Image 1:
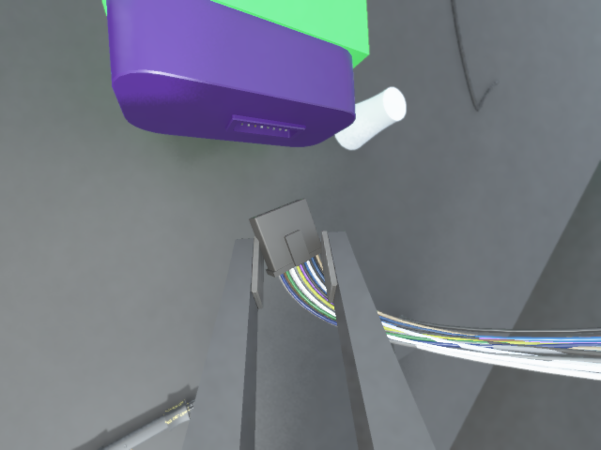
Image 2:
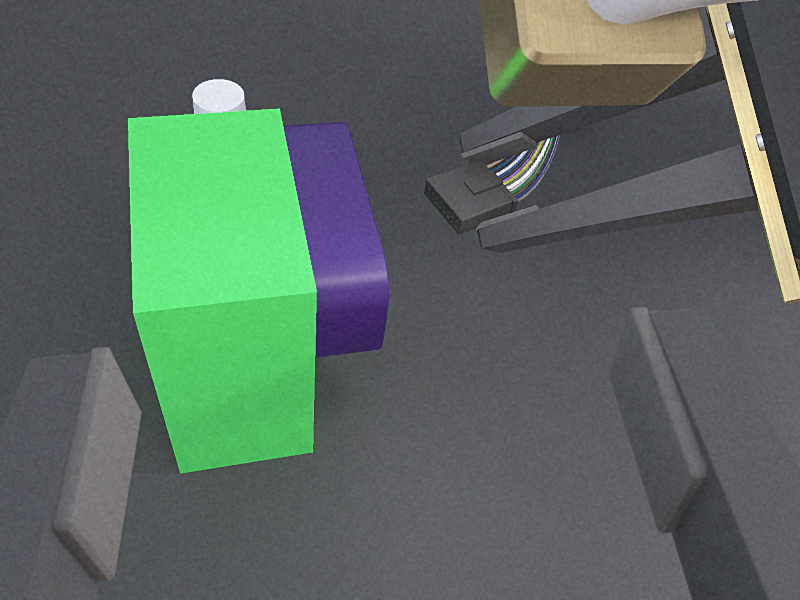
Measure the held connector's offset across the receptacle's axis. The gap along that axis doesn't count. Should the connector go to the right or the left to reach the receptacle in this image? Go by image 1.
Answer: The left

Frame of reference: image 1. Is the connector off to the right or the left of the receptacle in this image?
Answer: The right

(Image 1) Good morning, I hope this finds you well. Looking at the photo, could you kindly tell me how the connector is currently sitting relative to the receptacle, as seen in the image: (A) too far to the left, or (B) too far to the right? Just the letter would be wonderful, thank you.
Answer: B

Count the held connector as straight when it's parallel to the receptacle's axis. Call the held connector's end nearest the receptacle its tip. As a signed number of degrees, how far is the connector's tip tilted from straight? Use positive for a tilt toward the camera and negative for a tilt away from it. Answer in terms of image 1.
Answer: +7°

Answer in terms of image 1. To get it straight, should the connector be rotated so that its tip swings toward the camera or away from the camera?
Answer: Away from the camera

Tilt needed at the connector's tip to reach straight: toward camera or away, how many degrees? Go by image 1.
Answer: Away, 7°

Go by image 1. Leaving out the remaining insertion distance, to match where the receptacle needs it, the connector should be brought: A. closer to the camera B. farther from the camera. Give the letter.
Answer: A

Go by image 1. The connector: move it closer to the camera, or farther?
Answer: Closer

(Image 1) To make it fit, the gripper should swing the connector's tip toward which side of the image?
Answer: Right
